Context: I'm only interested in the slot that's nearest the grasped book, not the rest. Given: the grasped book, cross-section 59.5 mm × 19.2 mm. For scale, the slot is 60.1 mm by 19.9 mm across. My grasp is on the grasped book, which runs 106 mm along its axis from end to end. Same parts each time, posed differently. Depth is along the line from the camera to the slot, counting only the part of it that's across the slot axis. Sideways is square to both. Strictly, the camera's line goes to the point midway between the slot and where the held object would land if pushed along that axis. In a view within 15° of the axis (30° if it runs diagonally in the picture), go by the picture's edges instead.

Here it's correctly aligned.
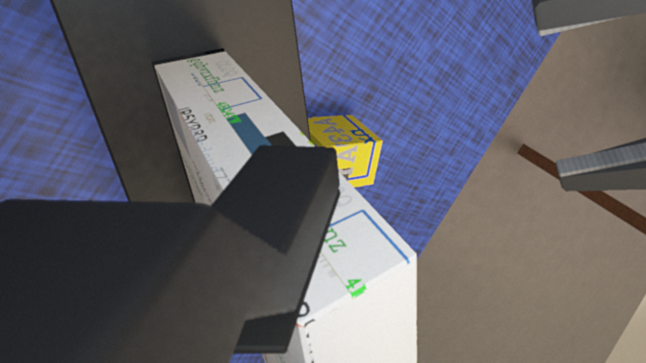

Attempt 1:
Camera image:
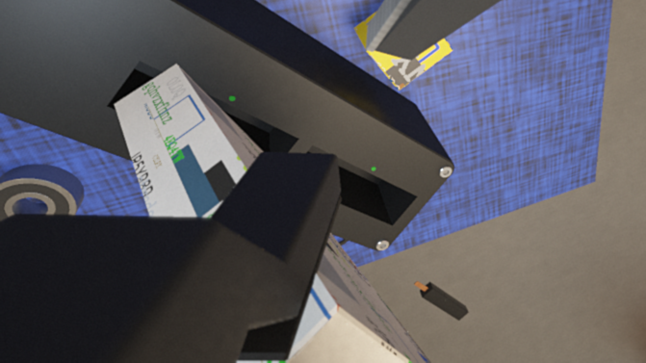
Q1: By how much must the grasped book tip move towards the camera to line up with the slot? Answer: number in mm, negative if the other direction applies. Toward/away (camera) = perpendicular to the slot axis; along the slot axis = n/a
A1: -2.2

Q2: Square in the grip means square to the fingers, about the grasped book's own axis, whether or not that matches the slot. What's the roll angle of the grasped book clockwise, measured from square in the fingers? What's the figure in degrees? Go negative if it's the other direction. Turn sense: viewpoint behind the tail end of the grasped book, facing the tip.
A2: -25

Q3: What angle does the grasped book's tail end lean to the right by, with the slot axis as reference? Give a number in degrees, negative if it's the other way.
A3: 18
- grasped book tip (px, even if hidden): [213, 144]
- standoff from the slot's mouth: 17.8 mm

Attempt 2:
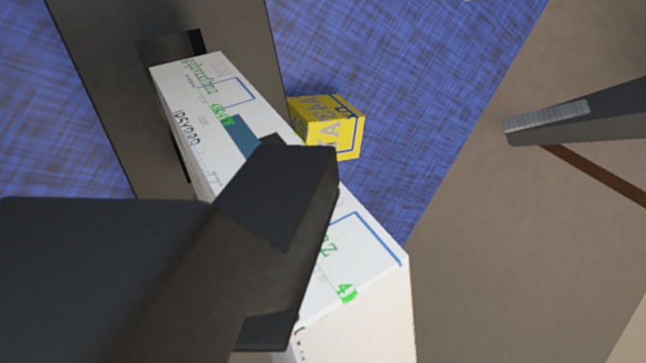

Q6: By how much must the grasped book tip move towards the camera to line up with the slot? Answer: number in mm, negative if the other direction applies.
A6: 0.0

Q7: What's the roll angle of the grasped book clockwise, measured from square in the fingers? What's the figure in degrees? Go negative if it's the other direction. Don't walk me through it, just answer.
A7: -3

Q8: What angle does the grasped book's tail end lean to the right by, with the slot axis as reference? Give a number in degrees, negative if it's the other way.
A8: 0
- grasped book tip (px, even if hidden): [212, 139]
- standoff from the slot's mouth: 24.9 mm

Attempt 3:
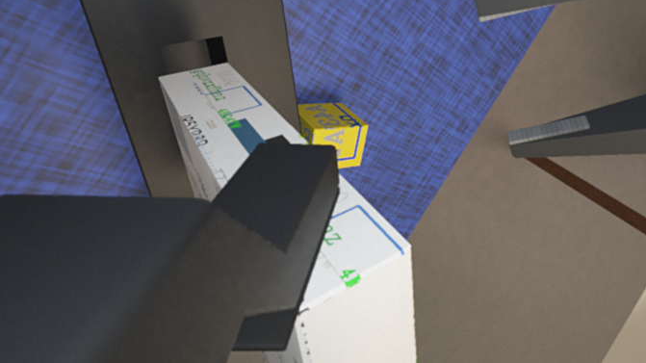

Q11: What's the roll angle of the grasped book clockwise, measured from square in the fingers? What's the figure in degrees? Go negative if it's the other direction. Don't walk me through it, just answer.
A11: 0

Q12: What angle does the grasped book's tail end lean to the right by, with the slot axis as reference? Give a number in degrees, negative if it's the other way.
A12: 0
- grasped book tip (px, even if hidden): [215, 150]
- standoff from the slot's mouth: 27.7 mm

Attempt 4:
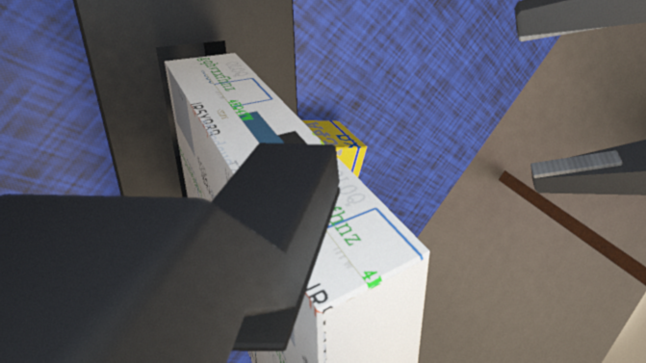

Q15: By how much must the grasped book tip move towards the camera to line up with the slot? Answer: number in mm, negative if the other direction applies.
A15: 0.1

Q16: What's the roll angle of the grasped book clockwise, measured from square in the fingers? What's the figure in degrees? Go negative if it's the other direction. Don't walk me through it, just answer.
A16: 5

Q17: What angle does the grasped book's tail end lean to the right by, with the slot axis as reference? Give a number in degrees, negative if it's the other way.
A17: 0
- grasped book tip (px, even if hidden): [212, 139]
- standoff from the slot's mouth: 11.7 mm

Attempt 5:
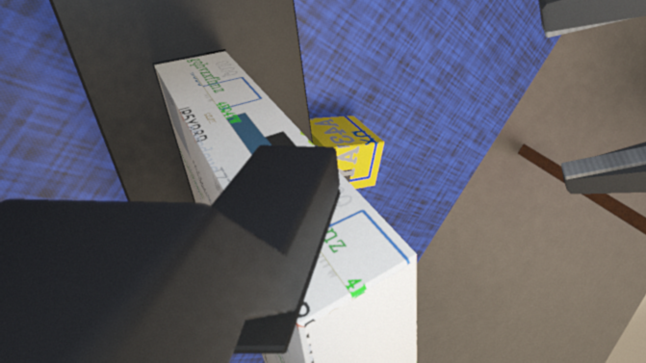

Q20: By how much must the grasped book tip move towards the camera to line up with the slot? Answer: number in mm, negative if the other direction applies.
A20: 0.2

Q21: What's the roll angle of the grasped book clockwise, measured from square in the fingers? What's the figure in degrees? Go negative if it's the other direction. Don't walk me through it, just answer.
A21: 0

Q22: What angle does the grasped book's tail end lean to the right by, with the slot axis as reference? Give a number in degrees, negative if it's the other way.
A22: 0
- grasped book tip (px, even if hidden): [212, 139]
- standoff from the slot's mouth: 0.2 mm

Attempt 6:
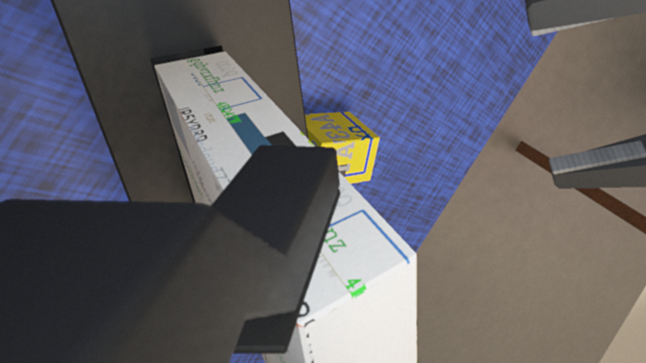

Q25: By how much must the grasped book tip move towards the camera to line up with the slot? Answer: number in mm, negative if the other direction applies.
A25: 0.1

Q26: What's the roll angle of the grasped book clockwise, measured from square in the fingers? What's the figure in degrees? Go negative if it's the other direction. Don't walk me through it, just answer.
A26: 0
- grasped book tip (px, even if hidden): [212, 139]
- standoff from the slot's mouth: 4.8 mm
